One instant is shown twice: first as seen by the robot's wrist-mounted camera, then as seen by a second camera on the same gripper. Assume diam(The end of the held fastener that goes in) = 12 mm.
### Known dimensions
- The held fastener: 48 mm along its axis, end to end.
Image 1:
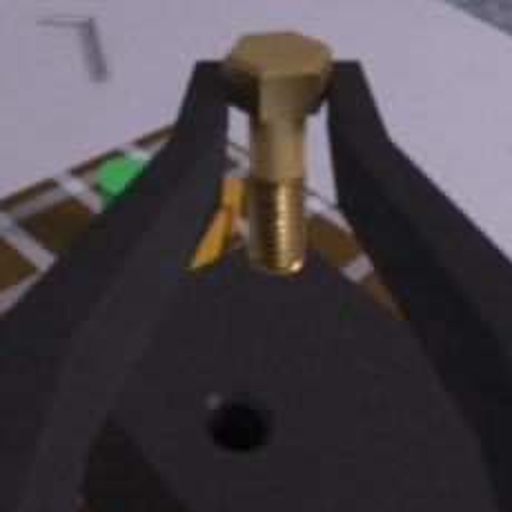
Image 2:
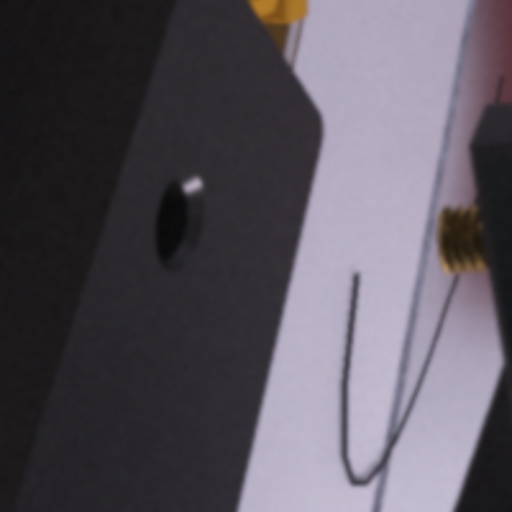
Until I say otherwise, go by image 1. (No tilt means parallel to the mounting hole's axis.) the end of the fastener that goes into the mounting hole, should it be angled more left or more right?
left
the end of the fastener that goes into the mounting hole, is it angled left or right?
right
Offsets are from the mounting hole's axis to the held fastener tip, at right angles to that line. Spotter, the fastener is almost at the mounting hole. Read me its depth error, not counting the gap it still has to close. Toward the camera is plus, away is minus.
-4.3 mm
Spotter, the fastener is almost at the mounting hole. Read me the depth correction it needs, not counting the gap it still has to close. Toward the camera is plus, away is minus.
+4.3 mm
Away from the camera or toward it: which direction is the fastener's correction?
Toward the camera.
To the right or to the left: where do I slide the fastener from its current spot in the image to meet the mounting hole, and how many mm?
To the left, 1.8 mm
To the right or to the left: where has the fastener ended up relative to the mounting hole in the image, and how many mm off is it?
To the right, 1.8 mm
